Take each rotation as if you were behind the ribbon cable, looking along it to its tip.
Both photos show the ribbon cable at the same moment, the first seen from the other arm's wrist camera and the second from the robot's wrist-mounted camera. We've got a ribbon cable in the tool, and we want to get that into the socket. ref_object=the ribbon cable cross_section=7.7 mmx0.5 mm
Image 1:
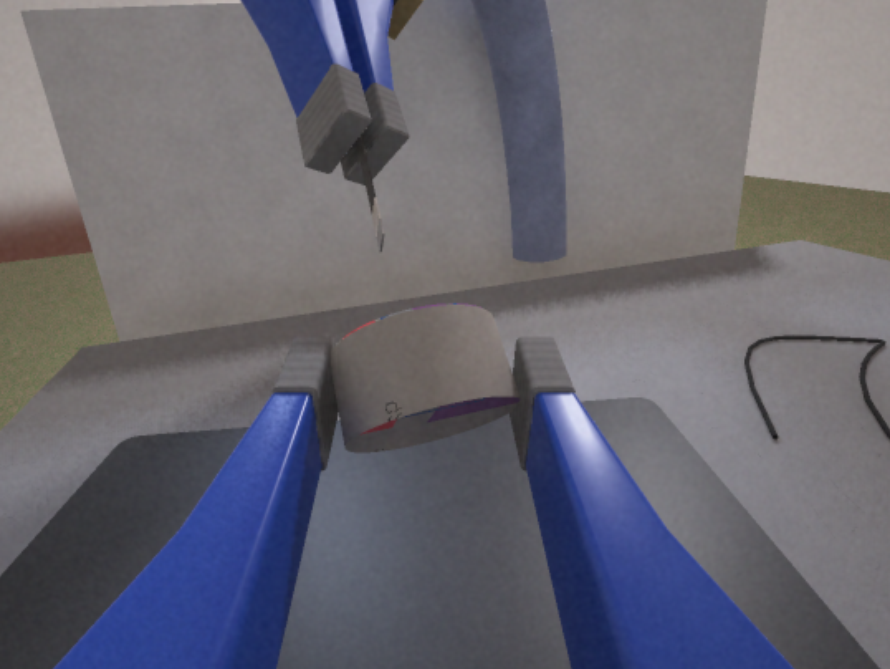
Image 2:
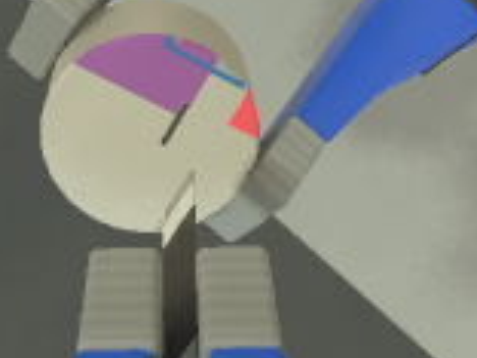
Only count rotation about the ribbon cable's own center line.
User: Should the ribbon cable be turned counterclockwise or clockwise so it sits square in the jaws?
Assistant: counterclockwise
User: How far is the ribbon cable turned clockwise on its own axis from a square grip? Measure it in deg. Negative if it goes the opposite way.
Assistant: +30
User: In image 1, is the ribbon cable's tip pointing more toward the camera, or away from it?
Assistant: toward
